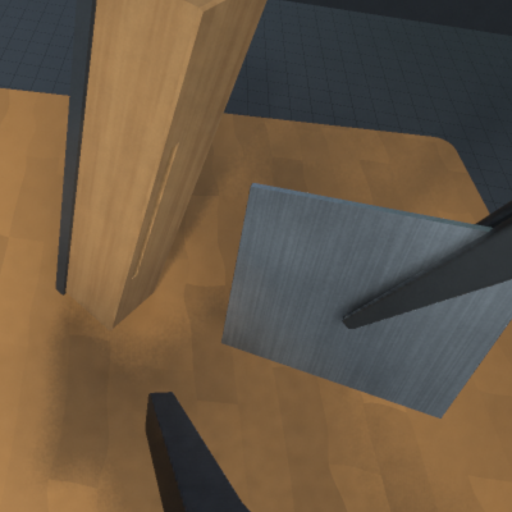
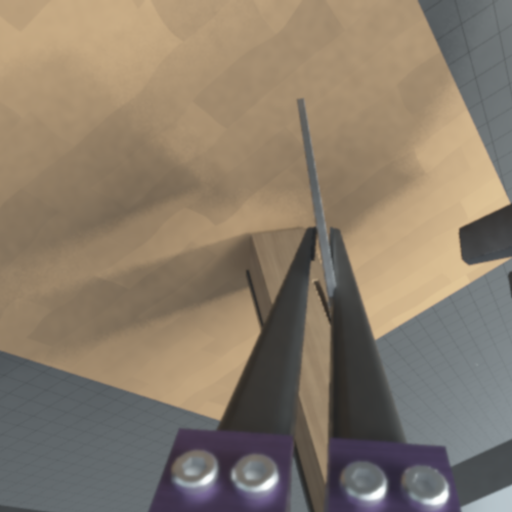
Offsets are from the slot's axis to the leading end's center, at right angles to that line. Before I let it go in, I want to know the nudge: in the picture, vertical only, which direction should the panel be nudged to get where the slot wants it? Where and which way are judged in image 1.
Down

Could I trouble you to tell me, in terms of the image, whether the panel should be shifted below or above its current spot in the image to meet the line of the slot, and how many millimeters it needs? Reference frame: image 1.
Below, 3.1 mm

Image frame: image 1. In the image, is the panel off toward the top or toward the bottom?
Top

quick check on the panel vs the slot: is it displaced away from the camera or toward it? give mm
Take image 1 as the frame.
away from the camera, 7.5 mm

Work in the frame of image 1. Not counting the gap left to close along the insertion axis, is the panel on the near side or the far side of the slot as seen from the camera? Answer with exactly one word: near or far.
far

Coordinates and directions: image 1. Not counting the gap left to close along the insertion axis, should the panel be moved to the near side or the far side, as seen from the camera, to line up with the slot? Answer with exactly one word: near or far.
near

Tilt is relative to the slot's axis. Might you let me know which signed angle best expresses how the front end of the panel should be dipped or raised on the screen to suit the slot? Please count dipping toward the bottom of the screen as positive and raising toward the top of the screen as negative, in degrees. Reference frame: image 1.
-21°

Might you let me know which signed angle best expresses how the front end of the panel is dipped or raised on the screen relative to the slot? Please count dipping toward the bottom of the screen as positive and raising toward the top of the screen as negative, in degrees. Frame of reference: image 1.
+21°
